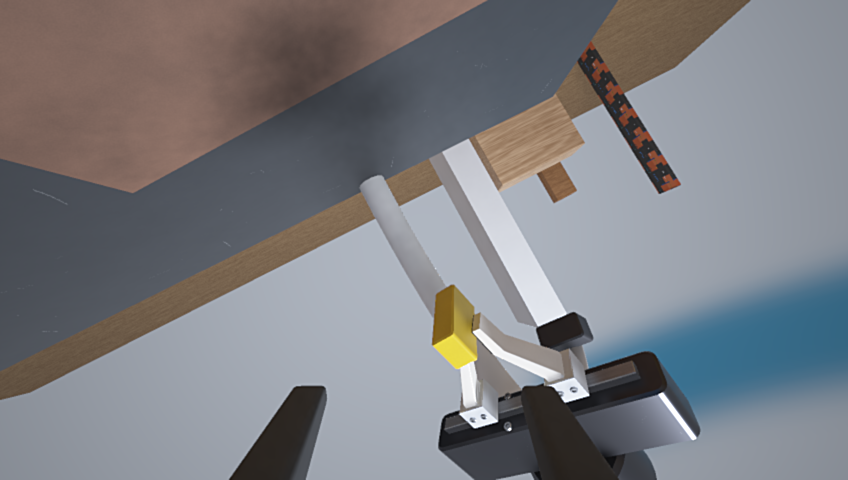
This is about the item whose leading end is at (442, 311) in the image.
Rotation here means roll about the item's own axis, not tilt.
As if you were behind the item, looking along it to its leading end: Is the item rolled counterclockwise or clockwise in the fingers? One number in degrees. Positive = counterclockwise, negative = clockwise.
-8
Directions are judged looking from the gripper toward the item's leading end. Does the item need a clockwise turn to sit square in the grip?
No
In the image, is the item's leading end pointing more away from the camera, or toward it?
Toward
